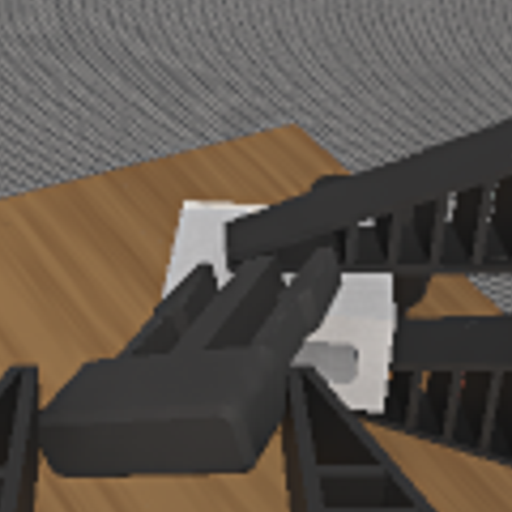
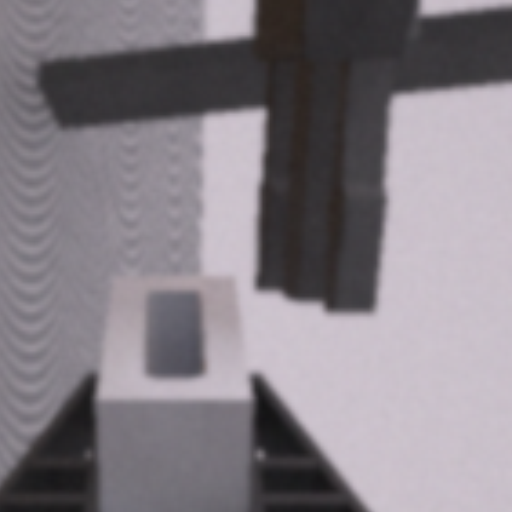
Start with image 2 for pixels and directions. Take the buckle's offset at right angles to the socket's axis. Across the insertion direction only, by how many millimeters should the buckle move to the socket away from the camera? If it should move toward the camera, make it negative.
-3 mm

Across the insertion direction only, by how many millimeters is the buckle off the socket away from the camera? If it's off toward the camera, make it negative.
+3 mm

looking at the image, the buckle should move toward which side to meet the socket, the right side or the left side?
the left side

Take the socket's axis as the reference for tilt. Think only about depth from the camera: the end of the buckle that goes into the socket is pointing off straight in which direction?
Toward the camera

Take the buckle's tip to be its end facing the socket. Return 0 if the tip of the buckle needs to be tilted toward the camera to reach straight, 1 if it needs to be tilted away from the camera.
1
